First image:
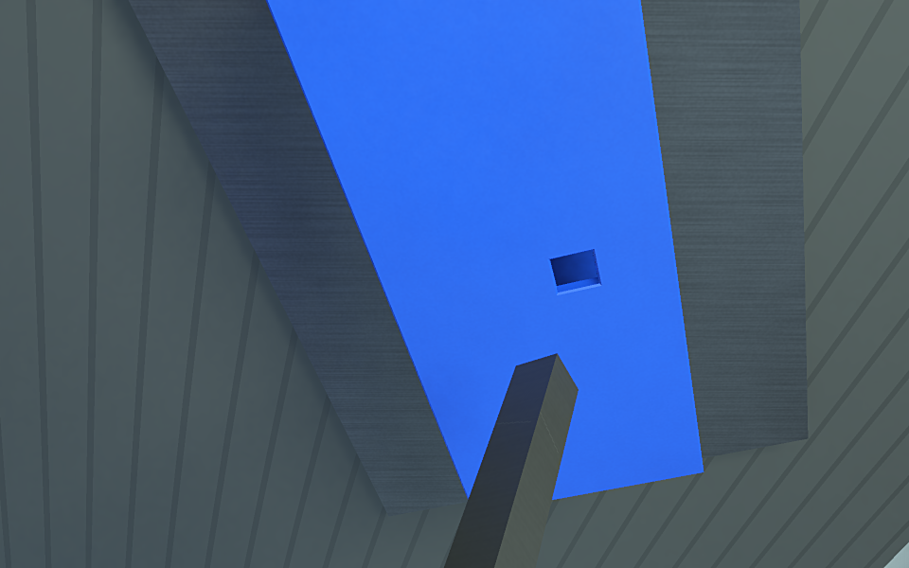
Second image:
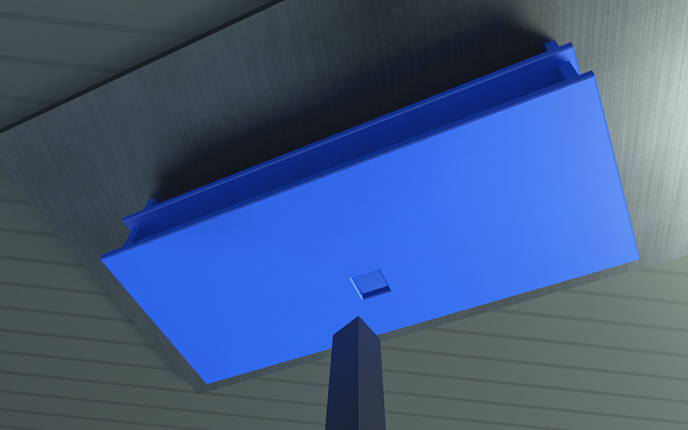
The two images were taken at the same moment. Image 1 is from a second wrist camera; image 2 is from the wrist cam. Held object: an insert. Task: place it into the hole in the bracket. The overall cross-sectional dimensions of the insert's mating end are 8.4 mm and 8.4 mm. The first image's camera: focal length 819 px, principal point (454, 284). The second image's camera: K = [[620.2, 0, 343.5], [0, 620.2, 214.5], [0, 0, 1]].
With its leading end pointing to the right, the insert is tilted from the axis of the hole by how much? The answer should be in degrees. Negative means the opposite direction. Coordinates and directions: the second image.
-1
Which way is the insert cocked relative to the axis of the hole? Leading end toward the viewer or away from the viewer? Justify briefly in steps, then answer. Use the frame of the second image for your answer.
If it were straight, the insert would be seen about 46° from end-on
It's seen about 29° from end-on
Its back end leans 46 - 29 = 17° toward the viewer, so its leading end points away from the viewer
Answer: away
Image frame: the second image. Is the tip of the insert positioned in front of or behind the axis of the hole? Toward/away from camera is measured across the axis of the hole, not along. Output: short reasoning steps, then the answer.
The second image: leading end at (356, 336), hole at (370, 284)
The first image: leading end at (547, 377), hole at (575, 272)
Let g be the gap along the axis, d the offset away from the second image's camera, and s the offset to the right in the second image
s ≈ -3.4 mm
In the second image it looks 13.0 mm out along the axis: 0.66 g + 0.75 d + 0.01 s = 13.0
In the first image it looks -8.9 mm across the axis (right is positive): 0.91 d + 0.42 s = -8.9
Solving: g = 29.1 mm, d = -8.2 mm
Answer: in front
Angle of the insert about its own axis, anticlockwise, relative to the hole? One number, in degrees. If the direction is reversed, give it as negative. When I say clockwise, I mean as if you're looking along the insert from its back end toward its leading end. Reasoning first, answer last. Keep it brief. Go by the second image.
Across its leading end, its midline runs from (343, 346) to (369, 327)
Matched to the hole, that would run from (341, 342) to (371, 330)
So it's rolled about 16° anticlockwise
Answer: +16
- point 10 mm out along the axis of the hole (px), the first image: (581, 302)
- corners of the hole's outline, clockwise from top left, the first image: (549, 260), (592, 250), (599, 284), (557, 293)
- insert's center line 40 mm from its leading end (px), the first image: (494, 552)
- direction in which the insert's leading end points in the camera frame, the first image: [0.27, -0.51, 0.81]
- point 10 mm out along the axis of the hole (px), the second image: (370, 308)
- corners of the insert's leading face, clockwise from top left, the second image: (332, 334), (358, 315), (380, 338), (354, 357)
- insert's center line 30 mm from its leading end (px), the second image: (355, 409)
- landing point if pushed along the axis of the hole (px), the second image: (359, 263)
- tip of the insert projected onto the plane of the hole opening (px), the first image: (532, 280)
